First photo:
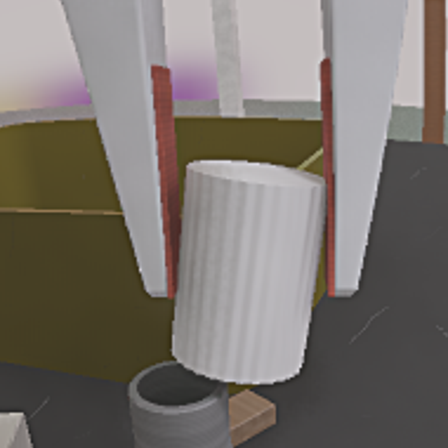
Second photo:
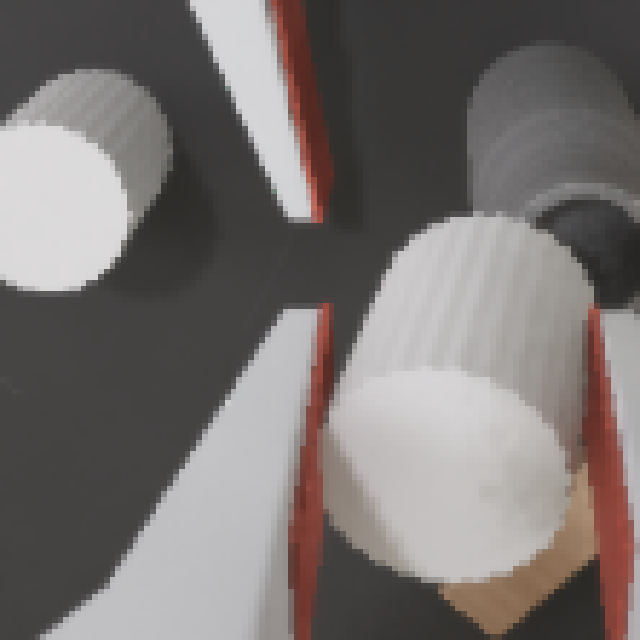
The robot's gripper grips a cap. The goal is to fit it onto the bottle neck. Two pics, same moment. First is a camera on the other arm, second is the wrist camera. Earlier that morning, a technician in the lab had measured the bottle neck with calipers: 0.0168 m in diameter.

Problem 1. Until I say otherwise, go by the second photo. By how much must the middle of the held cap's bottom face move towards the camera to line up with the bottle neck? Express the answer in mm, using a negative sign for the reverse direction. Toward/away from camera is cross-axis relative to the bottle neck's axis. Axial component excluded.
+3

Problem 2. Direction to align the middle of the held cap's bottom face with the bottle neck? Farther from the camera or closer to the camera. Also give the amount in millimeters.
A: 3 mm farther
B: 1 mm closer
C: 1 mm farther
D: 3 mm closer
D

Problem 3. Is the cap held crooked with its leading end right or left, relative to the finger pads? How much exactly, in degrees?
9 deg right

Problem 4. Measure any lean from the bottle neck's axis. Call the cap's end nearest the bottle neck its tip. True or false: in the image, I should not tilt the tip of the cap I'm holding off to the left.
False

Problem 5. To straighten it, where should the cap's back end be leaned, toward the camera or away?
It should be leaned toward the camera.
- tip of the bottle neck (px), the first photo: [177, 383]
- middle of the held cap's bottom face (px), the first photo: [237, 354]
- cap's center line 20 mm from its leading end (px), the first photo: [251, 240]
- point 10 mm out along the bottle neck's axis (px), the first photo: [171, 330]
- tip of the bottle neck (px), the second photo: [584, 260]
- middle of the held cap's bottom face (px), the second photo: [488, 312]
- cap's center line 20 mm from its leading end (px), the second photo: [459, 412]
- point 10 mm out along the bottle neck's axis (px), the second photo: [592, 294]
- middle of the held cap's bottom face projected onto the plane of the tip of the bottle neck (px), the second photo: [487, 302]
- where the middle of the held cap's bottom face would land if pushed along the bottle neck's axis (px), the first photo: [237, 369]

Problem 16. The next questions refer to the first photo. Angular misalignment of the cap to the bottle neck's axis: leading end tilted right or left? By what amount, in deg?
9 deg left

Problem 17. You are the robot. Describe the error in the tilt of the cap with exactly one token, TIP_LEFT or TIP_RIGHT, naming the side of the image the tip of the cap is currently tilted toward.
TIP_LEFT
